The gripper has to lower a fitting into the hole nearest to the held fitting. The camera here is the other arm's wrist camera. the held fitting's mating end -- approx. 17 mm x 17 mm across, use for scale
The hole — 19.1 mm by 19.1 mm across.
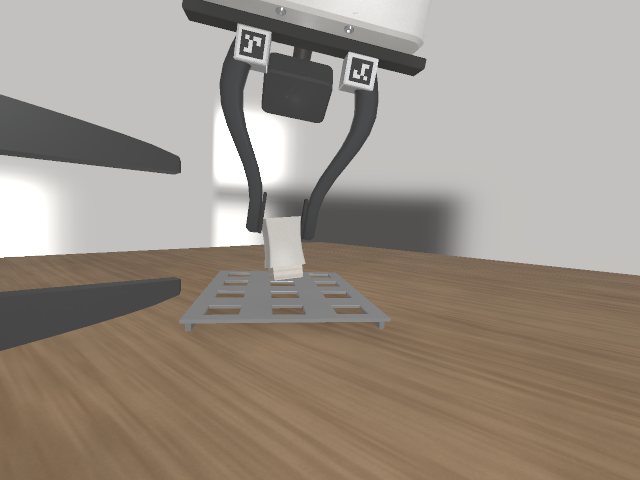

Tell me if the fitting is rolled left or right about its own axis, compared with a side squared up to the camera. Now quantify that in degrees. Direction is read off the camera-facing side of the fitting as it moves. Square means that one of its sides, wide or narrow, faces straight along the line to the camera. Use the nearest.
right, 12°
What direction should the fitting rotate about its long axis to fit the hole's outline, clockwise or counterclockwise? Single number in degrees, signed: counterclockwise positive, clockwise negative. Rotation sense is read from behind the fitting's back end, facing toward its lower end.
-10
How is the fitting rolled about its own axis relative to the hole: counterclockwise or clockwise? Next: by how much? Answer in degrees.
counterclockwise, 10°
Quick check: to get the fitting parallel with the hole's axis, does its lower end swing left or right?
left
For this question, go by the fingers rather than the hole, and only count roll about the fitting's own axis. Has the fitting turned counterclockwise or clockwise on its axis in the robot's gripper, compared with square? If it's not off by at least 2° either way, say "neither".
counterclockwise
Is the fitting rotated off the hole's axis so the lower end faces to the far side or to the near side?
near side
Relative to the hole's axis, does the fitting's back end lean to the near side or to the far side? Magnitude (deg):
far side, 7°
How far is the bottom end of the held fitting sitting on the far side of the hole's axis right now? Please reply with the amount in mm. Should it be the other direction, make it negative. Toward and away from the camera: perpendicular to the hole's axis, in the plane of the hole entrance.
-0.4
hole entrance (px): (288, 309)
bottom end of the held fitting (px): (285, 278)
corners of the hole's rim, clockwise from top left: (272, 305), (302, 305), (305, 314), (272, 314)
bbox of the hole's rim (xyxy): [272, 305, 305, 314]
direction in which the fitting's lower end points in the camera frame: [0.10, 0.99, -0.05]
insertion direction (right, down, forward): [-0.04, 1.00, 0.07]
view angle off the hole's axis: 74°
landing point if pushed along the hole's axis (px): (284, 309)
